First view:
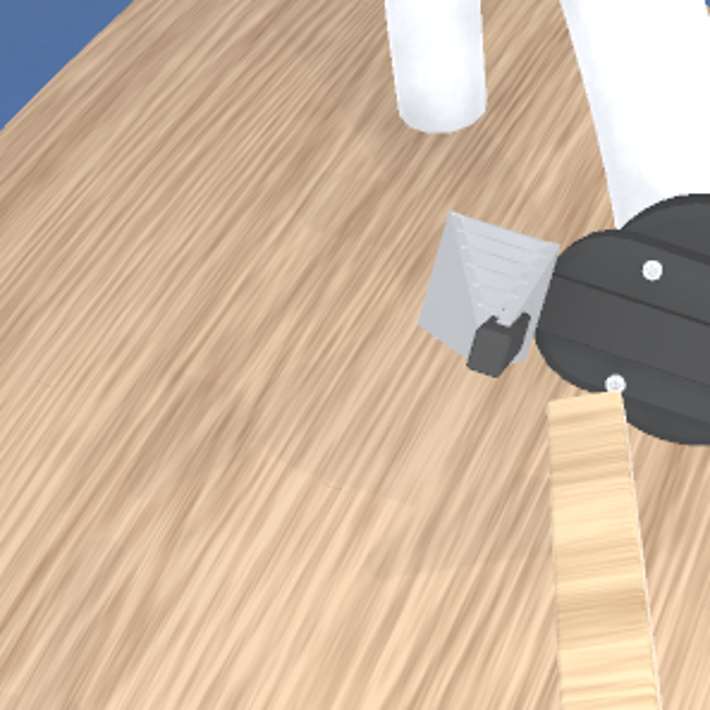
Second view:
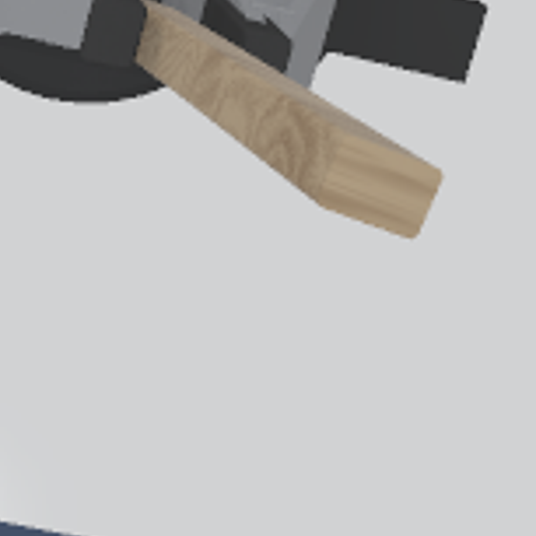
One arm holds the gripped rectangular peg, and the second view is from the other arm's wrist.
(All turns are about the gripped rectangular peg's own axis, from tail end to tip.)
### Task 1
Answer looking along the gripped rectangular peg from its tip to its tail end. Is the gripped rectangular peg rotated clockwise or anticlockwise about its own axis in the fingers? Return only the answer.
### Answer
Clockwise
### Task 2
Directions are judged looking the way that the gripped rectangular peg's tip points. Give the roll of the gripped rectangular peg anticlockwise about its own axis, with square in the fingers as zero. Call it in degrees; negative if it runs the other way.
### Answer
9
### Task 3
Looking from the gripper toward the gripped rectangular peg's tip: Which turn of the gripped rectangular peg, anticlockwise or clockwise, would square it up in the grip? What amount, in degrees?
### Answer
9° clockwise
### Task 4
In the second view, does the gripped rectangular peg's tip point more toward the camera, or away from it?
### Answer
Toward
